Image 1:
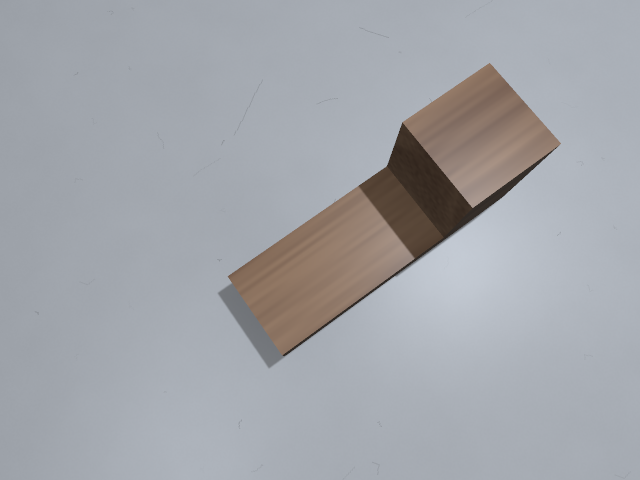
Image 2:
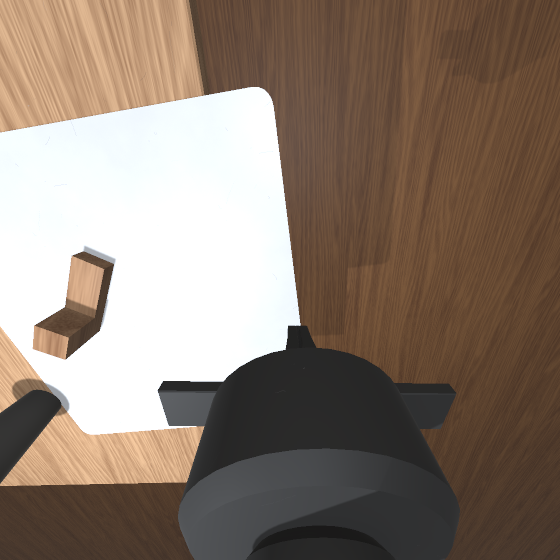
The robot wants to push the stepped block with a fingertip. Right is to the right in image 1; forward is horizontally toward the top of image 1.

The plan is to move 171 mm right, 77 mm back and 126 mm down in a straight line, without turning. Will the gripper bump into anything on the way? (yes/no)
no
